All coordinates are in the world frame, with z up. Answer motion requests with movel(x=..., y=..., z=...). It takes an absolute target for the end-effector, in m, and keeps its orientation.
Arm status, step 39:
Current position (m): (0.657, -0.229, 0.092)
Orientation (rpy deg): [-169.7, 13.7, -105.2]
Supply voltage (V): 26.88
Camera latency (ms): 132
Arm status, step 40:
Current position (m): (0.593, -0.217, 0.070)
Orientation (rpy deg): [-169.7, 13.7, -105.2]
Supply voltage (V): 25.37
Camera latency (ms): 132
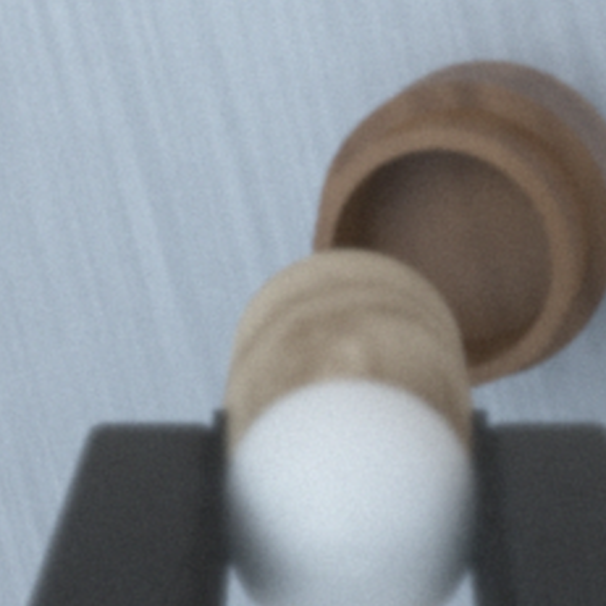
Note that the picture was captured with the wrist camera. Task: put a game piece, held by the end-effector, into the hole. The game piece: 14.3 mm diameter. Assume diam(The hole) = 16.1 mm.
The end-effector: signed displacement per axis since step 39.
(-0.064, 0.012, -0.022)
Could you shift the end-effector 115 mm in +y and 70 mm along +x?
movel(x=0.663, y=-0.102, z=0.070)
